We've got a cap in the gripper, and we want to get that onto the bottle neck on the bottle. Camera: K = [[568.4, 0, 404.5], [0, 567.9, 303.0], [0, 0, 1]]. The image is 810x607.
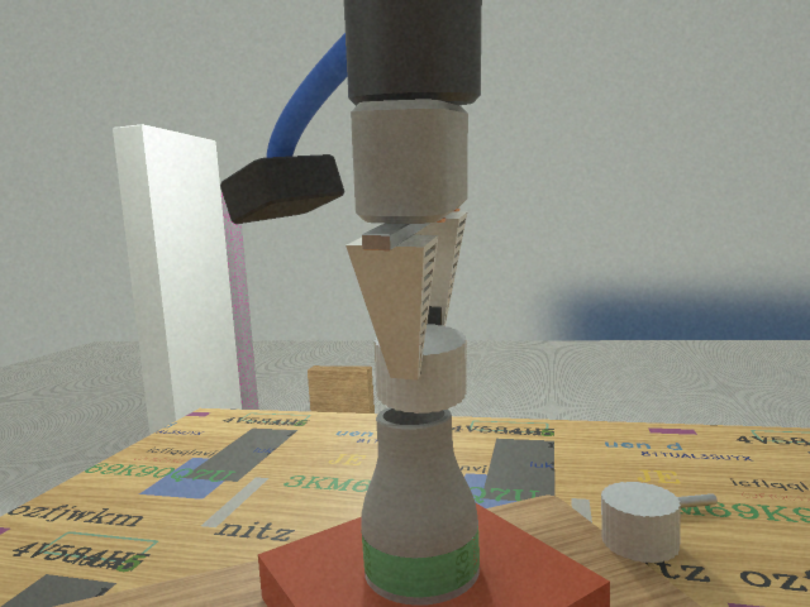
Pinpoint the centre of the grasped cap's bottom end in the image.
[421, 392]

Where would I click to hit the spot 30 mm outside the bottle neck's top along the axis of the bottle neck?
[410, 354]

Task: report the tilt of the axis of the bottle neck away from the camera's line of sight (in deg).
71

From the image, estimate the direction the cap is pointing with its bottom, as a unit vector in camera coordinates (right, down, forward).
[0.02, 0.96, 0.28]

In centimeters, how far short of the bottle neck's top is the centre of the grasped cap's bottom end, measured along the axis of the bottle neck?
1.0 cm

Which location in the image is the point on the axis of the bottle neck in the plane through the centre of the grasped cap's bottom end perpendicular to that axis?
[412, 393]

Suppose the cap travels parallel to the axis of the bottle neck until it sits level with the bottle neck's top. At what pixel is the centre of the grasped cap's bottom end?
[422, 412]

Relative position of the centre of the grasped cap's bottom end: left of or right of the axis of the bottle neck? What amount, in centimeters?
0.4 cm right

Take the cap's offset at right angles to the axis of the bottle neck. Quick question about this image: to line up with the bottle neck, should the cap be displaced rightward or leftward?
It should be displaced leftward.

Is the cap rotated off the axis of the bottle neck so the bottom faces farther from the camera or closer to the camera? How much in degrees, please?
8° farther

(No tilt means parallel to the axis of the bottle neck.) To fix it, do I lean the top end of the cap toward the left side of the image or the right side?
Left side

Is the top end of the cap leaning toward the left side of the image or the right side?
Right side

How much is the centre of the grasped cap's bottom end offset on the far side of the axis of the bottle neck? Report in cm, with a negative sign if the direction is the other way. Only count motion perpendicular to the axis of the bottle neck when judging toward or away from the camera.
0.2
